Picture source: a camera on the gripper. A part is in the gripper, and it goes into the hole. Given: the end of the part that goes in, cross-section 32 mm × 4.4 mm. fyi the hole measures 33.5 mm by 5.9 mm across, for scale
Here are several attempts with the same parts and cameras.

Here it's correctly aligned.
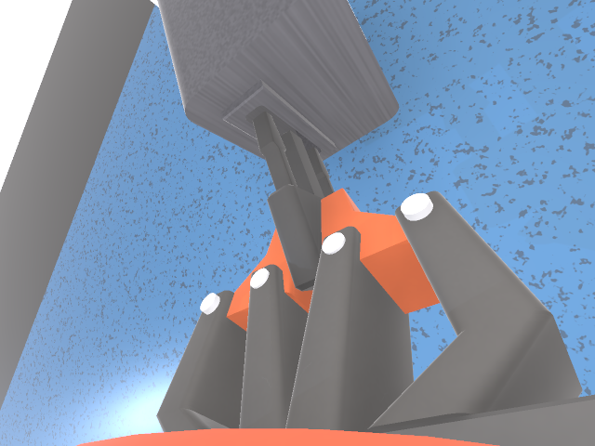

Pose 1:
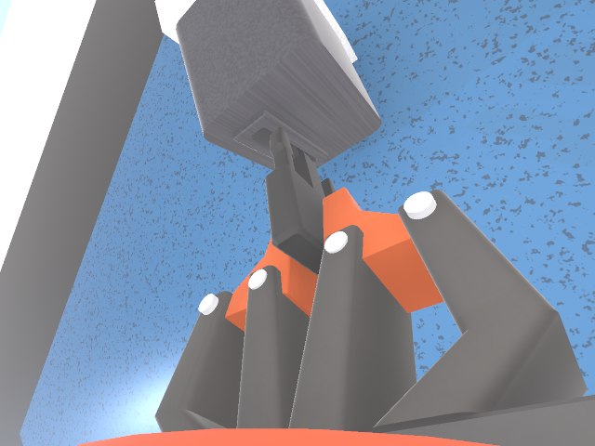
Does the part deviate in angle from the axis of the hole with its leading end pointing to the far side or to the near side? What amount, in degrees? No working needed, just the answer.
25° to the far side
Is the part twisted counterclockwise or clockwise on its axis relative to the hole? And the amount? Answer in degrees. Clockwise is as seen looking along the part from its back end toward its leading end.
2° clockwise
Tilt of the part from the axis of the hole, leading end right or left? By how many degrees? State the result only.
4° right
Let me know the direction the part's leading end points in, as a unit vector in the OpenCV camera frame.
[-0.13, -0.71, 0.69]

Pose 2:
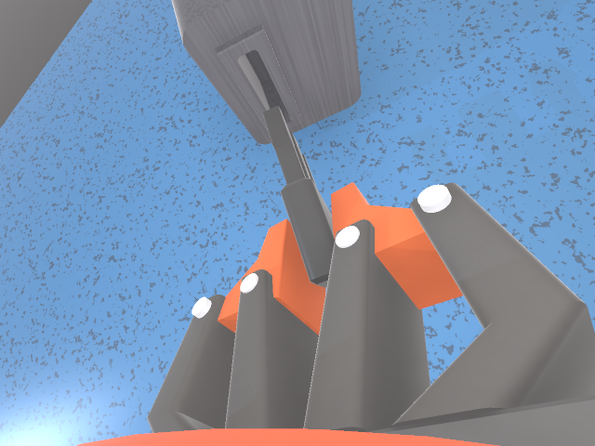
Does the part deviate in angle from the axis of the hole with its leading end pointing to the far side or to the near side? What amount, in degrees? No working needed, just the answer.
0°
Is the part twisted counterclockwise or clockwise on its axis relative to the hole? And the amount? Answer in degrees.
0°
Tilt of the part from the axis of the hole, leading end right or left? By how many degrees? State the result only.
0°
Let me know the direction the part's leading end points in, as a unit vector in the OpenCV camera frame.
[-0.30, -0.90, 0.33]

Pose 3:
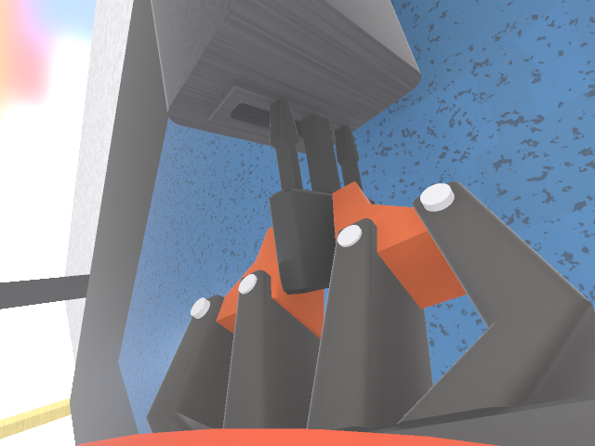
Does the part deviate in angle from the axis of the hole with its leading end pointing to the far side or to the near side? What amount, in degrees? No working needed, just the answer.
5° to the near side
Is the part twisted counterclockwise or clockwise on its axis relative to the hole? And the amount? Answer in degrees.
2° clockwise
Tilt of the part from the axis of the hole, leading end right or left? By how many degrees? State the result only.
6° right
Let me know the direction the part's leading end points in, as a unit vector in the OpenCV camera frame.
[-0.15, -0.98, 0.17]

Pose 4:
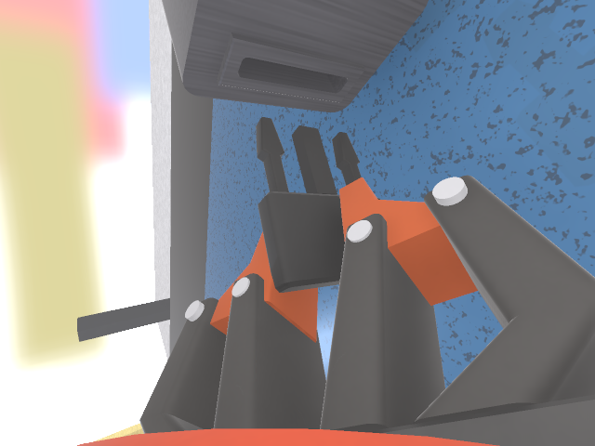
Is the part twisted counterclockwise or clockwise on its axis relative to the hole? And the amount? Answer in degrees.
1° clockwise
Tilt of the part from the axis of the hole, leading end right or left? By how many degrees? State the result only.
5° right
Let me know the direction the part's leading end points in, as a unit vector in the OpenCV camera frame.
[-0.21, -0.92, 0.34]

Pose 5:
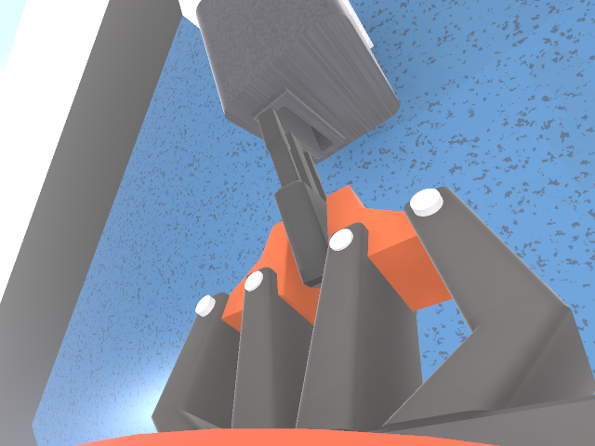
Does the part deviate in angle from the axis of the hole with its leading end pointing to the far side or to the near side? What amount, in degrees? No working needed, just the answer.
1° to the near side
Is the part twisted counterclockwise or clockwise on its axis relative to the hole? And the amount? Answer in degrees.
12° clockwise
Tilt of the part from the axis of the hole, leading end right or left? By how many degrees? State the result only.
0°
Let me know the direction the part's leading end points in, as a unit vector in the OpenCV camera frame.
[-0.31, -0.89, 0.33]

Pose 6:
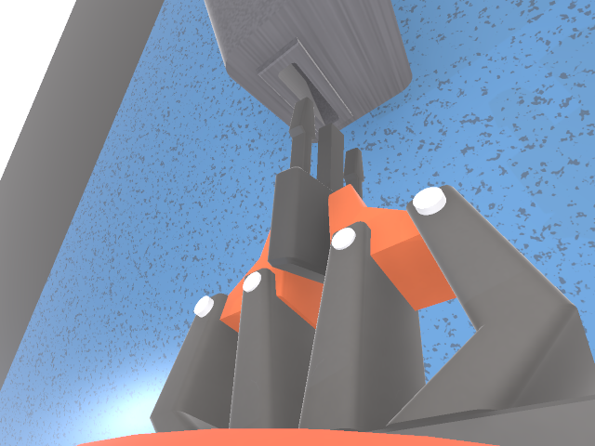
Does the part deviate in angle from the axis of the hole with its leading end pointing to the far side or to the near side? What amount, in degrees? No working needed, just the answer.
9° to the far side
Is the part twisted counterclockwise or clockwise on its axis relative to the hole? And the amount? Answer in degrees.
8° counterclockwise
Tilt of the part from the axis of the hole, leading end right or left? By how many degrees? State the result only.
20° right
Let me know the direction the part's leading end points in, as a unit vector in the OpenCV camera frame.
[0.06, -0.92, 0.38]

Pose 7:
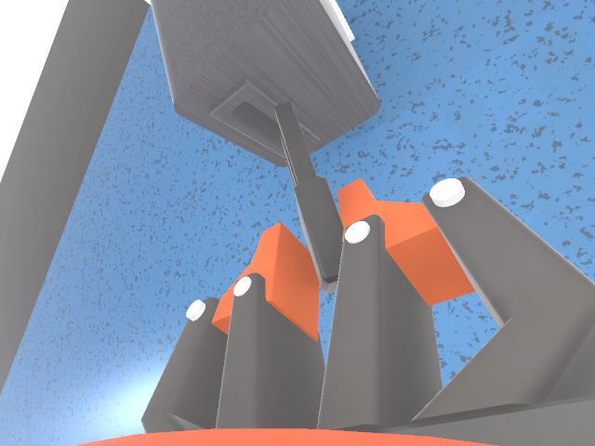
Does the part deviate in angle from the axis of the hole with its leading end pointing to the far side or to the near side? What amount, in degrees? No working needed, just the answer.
1° to the near side
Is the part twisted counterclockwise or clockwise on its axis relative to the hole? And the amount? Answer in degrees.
27° clockwise
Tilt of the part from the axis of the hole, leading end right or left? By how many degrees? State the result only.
1° right
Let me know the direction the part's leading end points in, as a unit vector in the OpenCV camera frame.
[-0.28, -0.91, 0.30]
